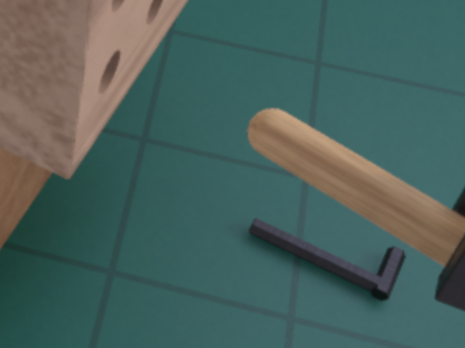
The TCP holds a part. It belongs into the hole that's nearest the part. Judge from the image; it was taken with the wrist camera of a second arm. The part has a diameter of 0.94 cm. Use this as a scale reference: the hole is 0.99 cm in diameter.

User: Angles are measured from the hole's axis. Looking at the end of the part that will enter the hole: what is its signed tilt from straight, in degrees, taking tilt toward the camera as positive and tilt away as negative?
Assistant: -7°
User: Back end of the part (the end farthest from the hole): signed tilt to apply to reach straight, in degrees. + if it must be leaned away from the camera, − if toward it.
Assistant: 7°
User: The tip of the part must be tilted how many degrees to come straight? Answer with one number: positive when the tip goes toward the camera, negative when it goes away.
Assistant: +7°
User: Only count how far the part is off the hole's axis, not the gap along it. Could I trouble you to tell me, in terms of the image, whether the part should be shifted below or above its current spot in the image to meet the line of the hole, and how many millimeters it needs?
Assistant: Below, 2.2 mm
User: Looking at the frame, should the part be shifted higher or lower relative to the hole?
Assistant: Lower
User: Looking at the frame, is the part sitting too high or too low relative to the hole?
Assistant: Too high
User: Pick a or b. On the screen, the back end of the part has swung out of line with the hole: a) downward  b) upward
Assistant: a
